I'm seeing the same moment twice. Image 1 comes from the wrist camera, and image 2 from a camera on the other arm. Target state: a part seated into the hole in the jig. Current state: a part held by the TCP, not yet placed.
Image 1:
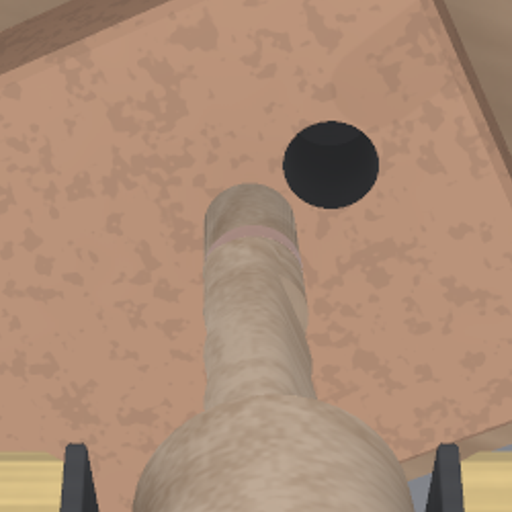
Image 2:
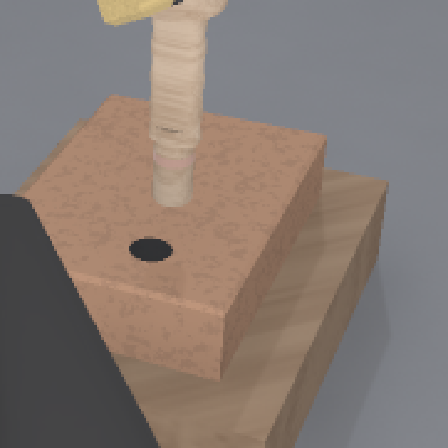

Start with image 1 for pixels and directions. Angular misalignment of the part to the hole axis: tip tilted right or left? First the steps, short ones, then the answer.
Tip at (249, 223)
30 mm back along its center line: (264, 425)
If it were straight, that would be at (229, 449)
The difference has a component of 34.4 px right
At about 17.09 px/mm, that's 34.4 / 17.09 = 2.0 mm
Its rear end leans asin(2.0 / 30) = 4° that way, so its tip points left
Final answer: Left
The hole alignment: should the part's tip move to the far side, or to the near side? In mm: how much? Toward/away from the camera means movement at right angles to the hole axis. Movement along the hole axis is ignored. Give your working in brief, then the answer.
Image 1: tip at (249, 223), hole at (330, 165)
Image 2: tip at (172, 196), hole at (150, 249)
Let g be the gap along the axis, d the offset away from image 1's camera, and s the offset to the right in image 1
s ≈ -6.2 mm
In image 1 it looks 4.3 mm out along the axis: 0.41 g + 0.91 d + 0.05 s = 4.3
In image 2 it looks 9.7 mm out along the axis: 0.83 g + 0.39 d - 0.39 s = 9.7
Solving: g = 8.1 mm, d = 1.4 mm
Final answer: 1.4 mm to the near side
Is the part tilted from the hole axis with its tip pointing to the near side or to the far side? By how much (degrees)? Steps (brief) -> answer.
Tip at (249, 223)
30 mm back along its center line: (264, 425)
If it were straight, that would be at (229, 449)
The difference has a component of 24.7 px to the near side
At about 14.44 px/mm, that's 24.7 / 14.44 = 1.7 mm
Its rear end leans asin(1.7 / 30) = 3° that way, so its tip points to the far side
Final answer: 3 deg to the far side
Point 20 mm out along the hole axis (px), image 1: (333, 284)
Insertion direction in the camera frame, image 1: [0.03, -0.40, 0.92]
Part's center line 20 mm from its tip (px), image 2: (176, 101)
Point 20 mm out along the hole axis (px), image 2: (155, 152)
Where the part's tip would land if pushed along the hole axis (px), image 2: (170, 233)
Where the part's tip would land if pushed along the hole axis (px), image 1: (253, 180)
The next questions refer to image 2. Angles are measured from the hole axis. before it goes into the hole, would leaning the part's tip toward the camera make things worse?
no
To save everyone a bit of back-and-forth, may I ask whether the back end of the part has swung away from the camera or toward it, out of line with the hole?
Toward
